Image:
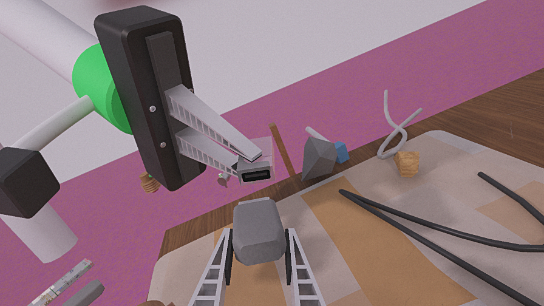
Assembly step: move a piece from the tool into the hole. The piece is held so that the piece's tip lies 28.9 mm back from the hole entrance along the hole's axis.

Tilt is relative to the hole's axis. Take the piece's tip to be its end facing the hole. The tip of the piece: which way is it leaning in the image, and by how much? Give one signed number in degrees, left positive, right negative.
4°

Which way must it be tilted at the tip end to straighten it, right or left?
right

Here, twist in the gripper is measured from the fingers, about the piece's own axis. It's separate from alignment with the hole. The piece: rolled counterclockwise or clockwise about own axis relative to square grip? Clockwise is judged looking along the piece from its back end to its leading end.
Counterclockwise

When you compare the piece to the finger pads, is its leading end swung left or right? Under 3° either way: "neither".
Left

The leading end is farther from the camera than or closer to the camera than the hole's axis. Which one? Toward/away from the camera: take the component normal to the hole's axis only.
Closer

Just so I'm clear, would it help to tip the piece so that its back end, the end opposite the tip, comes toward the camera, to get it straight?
No

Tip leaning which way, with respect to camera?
Away from the camera.

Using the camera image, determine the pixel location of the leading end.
(254,204)

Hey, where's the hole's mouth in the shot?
(256,176)

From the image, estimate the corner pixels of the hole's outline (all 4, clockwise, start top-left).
(240,173), (269,169), (271,178), (243,182)

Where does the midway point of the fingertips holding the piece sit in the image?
(259,236)

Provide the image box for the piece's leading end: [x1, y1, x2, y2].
[237, 196, 271, 213]

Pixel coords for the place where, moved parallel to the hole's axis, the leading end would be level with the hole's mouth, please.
(256,173)

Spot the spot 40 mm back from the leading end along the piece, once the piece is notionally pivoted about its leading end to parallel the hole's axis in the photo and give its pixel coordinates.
(251,268)
